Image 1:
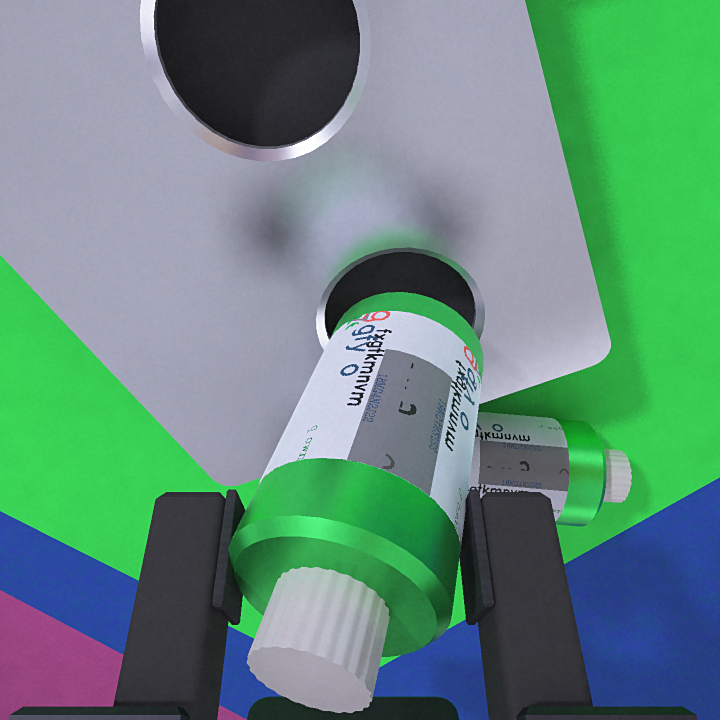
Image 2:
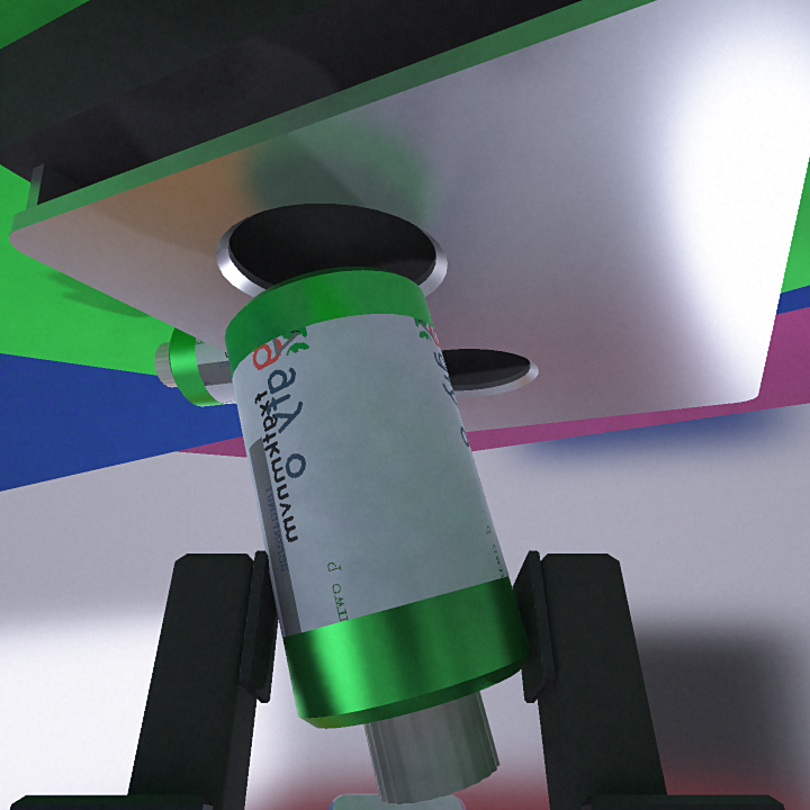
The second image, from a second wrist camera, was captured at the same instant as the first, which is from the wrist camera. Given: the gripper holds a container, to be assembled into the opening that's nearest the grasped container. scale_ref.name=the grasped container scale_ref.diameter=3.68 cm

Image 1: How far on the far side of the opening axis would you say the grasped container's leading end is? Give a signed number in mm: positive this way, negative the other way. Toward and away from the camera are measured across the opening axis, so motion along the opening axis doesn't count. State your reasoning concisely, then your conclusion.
Image 1: leading end at (407, 353), opening at (400, 324)
Image 2: leading end at (325, 315), opening at (333, 269)
Let g be the gap along the axis, d the offset away from image 1's camera, and s the offset to the right in image 1
s ≈ 0.8 mm
In image 1 it looks 7.2 mm out along the axis: 0.56 g + 0.83 d = 7.2
In image 2 it looks 8.4 mm out along the axis: 0.88 g - 0.45 d + 0.12 s = 8.4
Solving: g = 10.3 mm, d = 1.7 mm
So: 1.7
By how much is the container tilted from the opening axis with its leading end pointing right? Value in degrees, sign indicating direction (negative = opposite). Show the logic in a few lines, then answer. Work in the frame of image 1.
Leading end at (407, 353)
50 mm back along its center line: (356, 520)
If it were straight, that would be at (429, 525)
The difference has a component of 71.6 px left
At about 5.69 px/mm, that's 71.6 / 5.69 = 12.6 mm
Its tail end leans asin(12.6 / 50) = 15° that way, so its leading end points right
So: 15
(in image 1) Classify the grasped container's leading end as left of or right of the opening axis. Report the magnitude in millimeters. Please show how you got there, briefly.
Leading end at (407, 353), opening at (400, 324)
Gap along the axis ≈ 10.3 mm
Pushed straight in, it lands at (404, 329)
Its miss has a component of 3.3 px right
Scale that way ≈ 3.9 px/mm
Offset = 3.3 / 3.9 = 0.8 mm
So: 0.8 mm right
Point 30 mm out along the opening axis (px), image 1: (409, 402)
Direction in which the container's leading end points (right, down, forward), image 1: [0.25, -0.60, 0.76]
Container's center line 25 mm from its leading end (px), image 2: (357, 444)
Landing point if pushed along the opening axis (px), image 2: (326, 265)
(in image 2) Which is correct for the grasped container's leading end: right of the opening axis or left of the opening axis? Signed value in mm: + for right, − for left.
-1.3
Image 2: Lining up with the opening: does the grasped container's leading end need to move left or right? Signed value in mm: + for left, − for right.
-1.3
